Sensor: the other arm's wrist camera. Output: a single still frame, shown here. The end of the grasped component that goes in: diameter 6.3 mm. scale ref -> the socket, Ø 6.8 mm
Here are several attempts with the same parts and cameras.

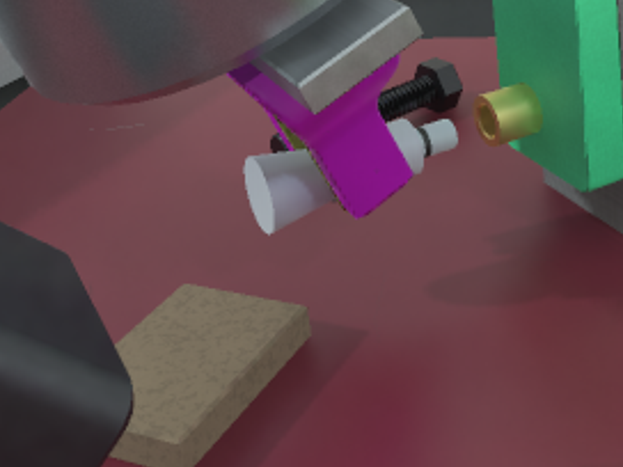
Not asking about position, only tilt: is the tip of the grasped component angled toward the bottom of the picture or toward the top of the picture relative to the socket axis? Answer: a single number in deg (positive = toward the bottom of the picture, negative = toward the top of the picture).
0

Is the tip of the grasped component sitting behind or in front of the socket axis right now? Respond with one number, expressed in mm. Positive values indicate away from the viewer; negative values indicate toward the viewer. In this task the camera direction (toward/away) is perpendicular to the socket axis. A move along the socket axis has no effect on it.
0.0
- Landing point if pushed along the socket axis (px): (486, 121)

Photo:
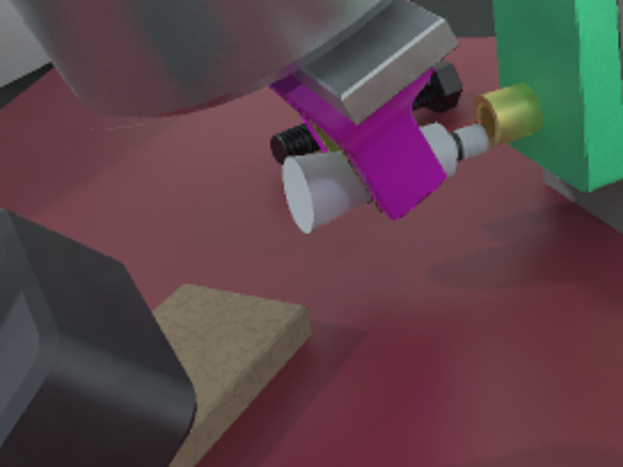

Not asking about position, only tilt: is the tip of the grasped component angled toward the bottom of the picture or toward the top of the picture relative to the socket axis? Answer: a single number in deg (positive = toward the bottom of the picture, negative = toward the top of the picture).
1

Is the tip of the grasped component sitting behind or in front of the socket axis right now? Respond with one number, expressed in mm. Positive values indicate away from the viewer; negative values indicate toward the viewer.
4.3
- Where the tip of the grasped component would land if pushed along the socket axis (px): (482, 137)

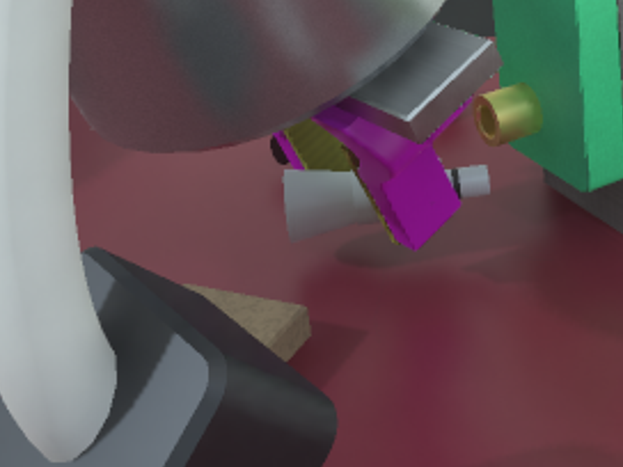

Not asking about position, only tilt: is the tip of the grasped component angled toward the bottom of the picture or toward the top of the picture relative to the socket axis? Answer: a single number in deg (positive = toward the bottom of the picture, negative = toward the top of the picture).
11

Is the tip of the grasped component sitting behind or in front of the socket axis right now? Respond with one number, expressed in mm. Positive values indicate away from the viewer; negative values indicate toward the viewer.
5.1
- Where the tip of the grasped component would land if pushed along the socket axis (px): (493, 177)

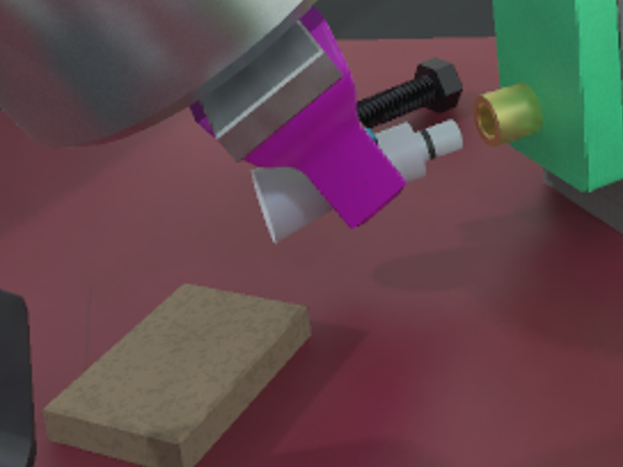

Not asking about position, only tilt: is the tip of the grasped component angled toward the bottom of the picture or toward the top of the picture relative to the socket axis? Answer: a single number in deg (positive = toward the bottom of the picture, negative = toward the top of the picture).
-2

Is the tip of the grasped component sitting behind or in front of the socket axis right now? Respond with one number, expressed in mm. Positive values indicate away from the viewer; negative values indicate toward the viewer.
1.4
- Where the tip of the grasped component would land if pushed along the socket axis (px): (484, 124)

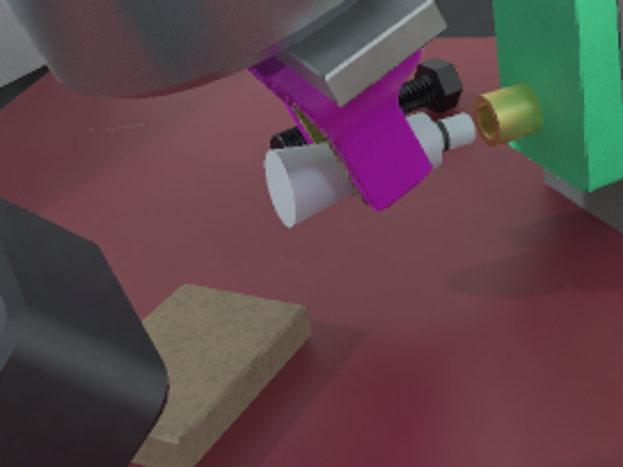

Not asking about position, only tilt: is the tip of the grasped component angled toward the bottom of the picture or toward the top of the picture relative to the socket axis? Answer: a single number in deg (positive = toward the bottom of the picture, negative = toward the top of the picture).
0

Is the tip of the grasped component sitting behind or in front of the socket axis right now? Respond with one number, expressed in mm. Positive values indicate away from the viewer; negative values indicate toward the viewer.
0.1
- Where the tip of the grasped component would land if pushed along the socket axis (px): (486, 121)

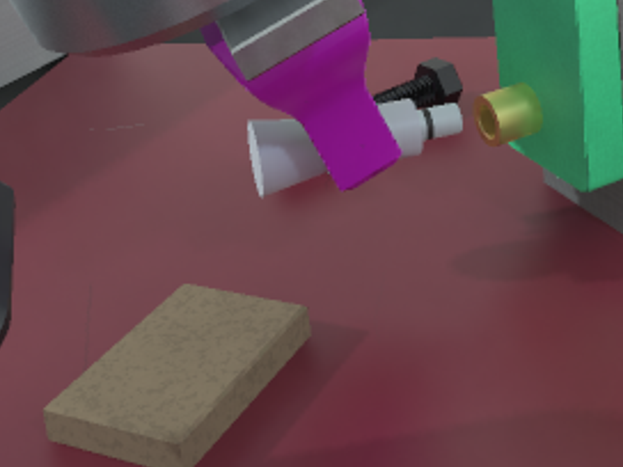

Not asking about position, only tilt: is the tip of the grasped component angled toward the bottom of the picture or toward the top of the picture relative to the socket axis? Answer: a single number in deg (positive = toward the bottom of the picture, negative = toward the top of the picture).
6

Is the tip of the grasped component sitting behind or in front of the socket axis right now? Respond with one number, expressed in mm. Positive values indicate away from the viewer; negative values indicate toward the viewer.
-1.5
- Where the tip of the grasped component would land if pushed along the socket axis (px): (485, 108)

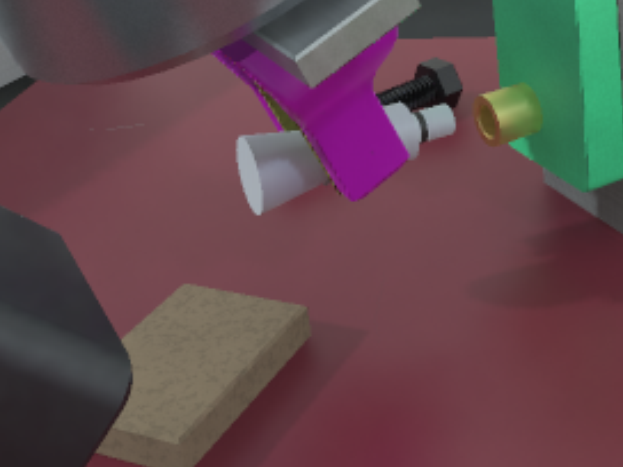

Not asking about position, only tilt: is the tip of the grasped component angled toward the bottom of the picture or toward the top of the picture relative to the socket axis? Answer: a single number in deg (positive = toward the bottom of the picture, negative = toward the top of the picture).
2

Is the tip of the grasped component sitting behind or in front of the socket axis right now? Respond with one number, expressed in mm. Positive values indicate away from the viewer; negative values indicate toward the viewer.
-5.3
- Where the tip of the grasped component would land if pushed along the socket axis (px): (492, 104)

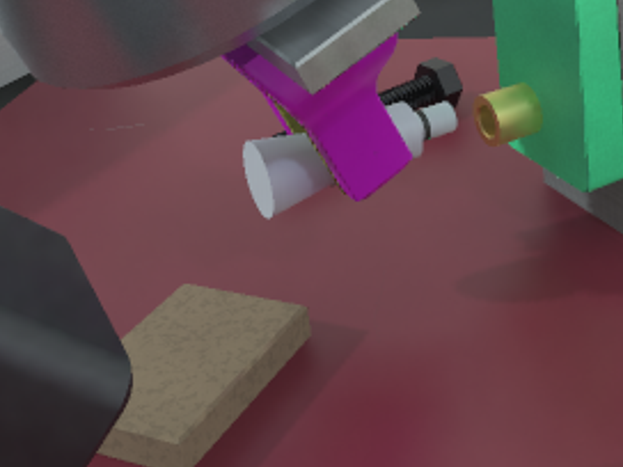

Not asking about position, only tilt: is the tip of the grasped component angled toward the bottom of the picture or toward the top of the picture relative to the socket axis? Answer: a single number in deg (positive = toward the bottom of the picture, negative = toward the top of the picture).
-1

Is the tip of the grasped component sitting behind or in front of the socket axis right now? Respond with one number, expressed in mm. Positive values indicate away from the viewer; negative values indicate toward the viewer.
-1.6
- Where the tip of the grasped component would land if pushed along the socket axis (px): (484, 104)
